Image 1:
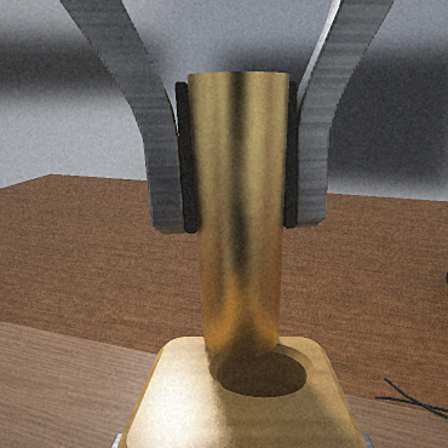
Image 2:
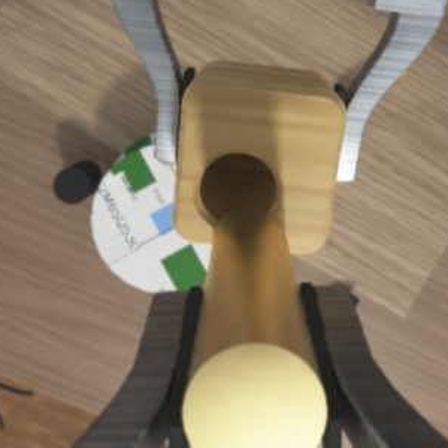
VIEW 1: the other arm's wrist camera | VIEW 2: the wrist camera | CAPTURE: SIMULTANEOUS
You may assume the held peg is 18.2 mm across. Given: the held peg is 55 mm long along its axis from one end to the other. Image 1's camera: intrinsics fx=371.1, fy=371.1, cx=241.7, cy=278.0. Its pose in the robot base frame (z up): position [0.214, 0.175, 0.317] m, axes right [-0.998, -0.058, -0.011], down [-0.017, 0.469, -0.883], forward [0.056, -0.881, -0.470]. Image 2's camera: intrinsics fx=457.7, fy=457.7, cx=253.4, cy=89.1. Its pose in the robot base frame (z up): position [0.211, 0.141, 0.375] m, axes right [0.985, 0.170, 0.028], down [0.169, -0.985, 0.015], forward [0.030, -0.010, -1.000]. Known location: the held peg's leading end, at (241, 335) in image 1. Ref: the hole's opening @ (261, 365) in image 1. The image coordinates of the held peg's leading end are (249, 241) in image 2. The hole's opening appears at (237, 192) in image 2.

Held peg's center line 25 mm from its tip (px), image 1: (240, 237)
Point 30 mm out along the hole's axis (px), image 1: (263, 225)
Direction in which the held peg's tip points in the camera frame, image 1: [0.01, 0.90, 0.43]
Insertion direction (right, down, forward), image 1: [0.00, 0.96, 0.29]
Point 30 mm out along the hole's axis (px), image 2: (231, 262)
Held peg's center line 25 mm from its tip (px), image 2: (251, 292)
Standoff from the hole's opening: 1.4 mm
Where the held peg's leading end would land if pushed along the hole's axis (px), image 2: (249, 238)
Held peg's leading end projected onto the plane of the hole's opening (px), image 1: (241, 340)
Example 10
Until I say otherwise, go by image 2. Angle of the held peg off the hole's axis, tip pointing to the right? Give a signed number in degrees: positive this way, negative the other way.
-1
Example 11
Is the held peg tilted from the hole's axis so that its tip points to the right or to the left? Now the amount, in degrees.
1° left
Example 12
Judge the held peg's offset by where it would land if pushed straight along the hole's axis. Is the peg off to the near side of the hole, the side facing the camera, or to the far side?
far
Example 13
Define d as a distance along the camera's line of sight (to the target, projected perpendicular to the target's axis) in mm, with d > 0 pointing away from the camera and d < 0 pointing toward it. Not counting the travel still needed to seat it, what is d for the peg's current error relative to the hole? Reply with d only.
12.2
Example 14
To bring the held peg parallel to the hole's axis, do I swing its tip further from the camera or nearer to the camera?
Nearer
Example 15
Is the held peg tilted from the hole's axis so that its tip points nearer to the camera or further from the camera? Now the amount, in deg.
8° further
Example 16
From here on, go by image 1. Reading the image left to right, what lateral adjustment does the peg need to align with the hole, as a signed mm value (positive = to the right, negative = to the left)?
+4.6 mm
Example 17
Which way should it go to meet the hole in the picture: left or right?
Right
